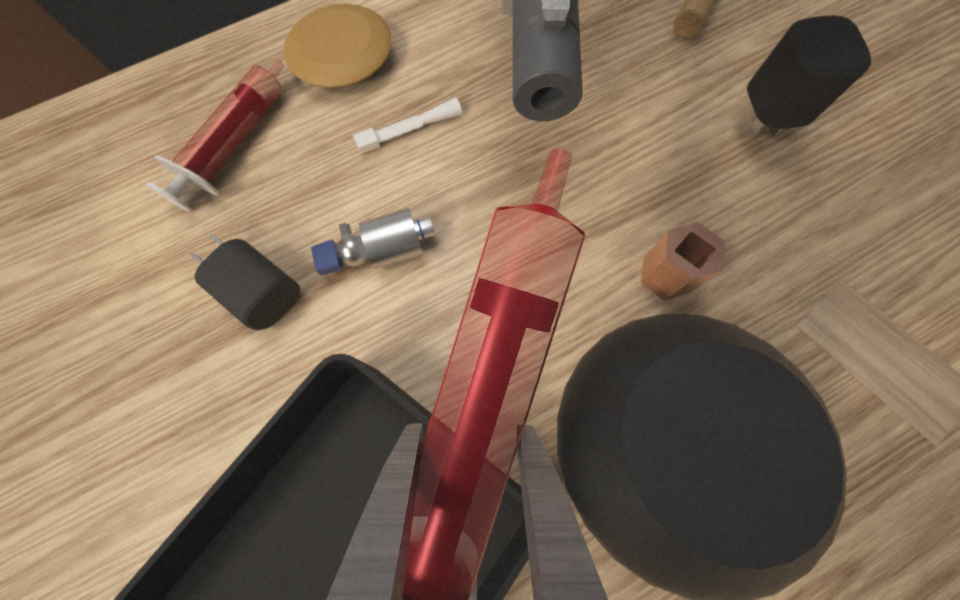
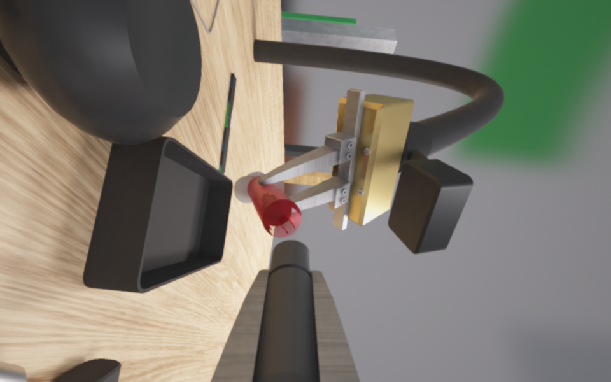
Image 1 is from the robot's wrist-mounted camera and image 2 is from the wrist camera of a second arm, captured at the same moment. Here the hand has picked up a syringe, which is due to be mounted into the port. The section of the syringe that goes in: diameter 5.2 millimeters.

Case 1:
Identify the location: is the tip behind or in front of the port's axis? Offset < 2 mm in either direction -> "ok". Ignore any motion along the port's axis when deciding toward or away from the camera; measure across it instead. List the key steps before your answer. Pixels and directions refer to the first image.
The first image: tip at (561, 153), port at (547, 99)
The second image: tip at (290, 229), port at (291, 254)
Let g be the gap along the axis, d the offset away from the first image's camera, and s the offset to the right in the first image
s ≈ 2.4 mm
In the first image it looks 9.5 mm out along the axis: 0.76 g + 0.65 d - 0.01 s = 9.5
In the second image it looks -0.7 mm across the axis (right is positive): -0.98 d + 0.21 s = -0.7
Solving: g = 11.5 mm, d = 1.2 mm
=> ok

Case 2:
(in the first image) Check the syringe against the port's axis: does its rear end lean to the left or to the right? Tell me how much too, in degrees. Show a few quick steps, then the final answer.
Tip at (561, 153)
50 mm back along its center line: (484, 399)
If it were straight, that would be at (570, 426)
The difference has a component of 91.0 px to the left
At about 5.6 px/mm, that's 91.0 / 5.6 = 16.2 mm
Its rear end leans asin(16.2 / 50) = 19° that way, so its tip points to the right
=> 19° left

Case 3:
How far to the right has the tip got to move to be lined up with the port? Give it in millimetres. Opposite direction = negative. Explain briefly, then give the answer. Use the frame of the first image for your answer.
Tip at (561, 153), port at (547, 99)
Gap along the axis ≈ 11.4 mm
Pushed straight in, it lands at (559, 102)
Its miss has a component of 12.7 px to the right
Scale that way ≈ 5.2 px/mm
Offset = 12.7 / 5.2 = 2.4 mm
=> -2.4

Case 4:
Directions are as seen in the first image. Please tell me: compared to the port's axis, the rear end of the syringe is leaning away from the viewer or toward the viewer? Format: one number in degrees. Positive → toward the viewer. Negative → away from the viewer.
-13
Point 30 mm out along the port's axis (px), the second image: (292, 210)
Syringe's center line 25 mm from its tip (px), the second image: (277, 212)
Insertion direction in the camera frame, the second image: [0.02, 0.46, -0.89]
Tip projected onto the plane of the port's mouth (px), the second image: (289, 248)

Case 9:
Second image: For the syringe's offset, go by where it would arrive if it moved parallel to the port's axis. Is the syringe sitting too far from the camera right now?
No

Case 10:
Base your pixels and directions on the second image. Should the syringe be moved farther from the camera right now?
Yes
